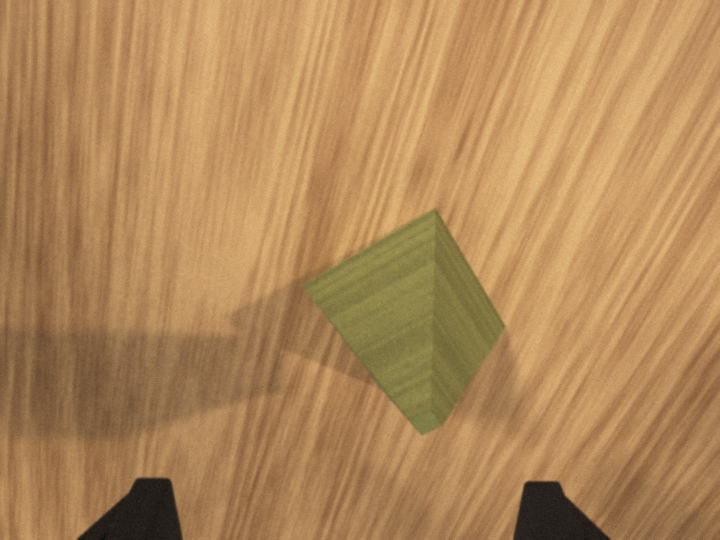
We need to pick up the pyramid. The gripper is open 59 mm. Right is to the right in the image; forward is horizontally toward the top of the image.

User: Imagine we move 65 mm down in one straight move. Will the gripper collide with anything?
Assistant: Yes.

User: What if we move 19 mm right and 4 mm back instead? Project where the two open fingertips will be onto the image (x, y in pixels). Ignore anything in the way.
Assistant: (291, 533) and (619, 535)

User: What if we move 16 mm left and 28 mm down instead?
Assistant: (148, 409) and (408, 411)
